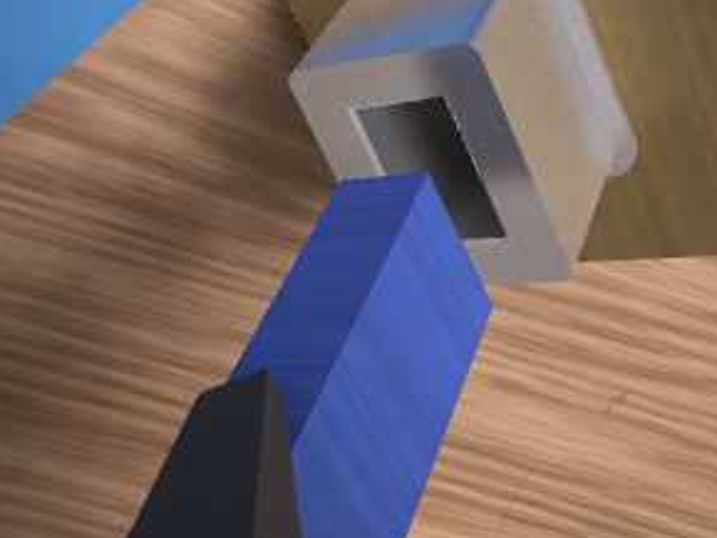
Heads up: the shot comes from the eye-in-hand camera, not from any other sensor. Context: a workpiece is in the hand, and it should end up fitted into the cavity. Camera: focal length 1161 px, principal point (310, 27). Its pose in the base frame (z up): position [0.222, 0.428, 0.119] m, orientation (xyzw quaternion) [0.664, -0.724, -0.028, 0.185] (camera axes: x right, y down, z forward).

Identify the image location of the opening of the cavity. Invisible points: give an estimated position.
(428, 176)
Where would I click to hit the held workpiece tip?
(419, 241)
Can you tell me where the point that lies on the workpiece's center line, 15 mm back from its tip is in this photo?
(351, 384)
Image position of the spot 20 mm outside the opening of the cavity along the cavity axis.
(340, 340)
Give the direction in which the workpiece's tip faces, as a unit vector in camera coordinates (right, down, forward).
[0.39, -0.55, 0.74]
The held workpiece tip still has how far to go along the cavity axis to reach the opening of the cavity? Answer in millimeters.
8.6 mm
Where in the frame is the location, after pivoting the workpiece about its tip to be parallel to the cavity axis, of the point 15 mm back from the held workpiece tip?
(348, 378)
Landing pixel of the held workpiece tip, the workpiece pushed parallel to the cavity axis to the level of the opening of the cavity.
(452, 175)
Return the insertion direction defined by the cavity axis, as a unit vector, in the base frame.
[0.24, -0.61, -0.75]
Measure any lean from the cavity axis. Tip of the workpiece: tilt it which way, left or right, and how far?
2° to the right
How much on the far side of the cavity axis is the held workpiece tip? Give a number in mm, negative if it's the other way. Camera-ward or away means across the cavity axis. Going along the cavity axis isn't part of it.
-1.4
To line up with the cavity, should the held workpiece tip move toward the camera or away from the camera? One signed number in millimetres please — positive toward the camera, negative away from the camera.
-1.4
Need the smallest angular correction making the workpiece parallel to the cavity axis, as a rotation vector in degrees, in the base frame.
[-1, 2, -2]
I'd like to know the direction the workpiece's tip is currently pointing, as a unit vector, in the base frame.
[0.28, -0.59, -0.75]
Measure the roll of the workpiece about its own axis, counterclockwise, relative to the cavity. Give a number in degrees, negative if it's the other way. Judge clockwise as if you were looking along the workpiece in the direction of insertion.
-1
